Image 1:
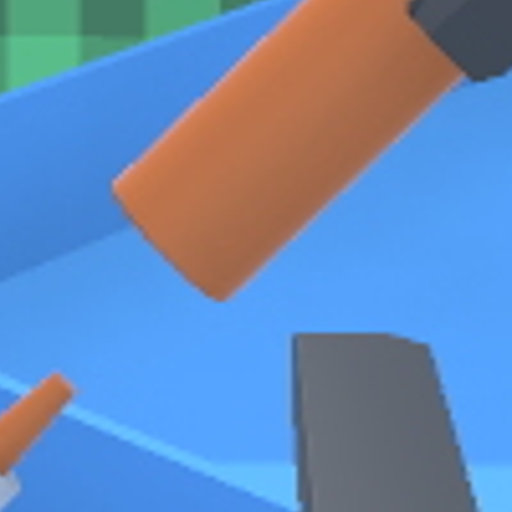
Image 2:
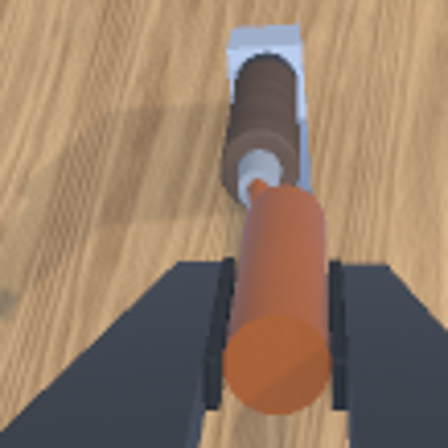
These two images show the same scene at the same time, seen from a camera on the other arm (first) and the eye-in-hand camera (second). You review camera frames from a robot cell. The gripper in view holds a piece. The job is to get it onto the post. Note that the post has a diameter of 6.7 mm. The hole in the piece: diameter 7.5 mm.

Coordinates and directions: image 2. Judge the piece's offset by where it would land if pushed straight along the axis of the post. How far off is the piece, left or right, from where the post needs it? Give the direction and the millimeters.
4.1 mm right
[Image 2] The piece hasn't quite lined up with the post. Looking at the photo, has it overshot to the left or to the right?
It has overshot to the right.
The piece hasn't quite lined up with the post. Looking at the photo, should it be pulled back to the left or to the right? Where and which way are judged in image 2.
It should be pulled back to the left.
